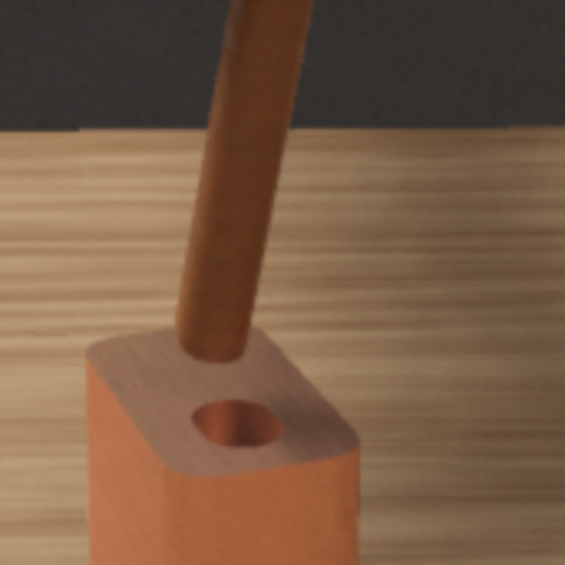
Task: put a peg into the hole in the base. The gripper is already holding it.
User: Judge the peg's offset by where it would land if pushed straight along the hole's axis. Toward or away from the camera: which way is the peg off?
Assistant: Away from the camera
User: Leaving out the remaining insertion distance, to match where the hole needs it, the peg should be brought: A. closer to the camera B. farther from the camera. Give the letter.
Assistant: A
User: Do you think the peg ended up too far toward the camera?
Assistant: No
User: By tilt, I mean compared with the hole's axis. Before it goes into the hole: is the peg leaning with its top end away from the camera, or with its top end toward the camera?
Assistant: toward
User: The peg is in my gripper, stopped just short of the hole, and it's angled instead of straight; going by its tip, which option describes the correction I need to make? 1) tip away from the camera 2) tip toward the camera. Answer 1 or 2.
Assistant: 2
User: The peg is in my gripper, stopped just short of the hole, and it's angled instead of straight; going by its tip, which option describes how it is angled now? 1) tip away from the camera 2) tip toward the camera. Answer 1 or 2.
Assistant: 1
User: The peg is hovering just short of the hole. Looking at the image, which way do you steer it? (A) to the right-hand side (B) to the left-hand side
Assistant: A
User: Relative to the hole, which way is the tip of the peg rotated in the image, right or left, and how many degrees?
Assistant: Left, 9.1 degrees
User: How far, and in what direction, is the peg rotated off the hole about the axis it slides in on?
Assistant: 11.9 degrees clockwise
